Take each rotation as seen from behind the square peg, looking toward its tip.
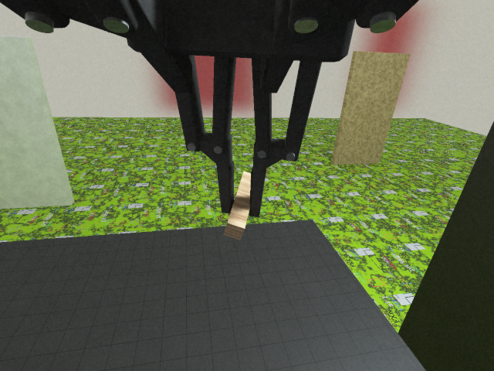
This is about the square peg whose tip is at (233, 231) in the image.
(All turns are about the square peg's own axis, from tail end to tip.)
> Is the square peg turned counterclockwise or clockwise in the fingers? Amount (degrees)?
counterclockwise, 15°
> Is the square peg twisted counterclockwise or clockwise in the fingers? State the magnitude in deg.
counterclockwise, 15°
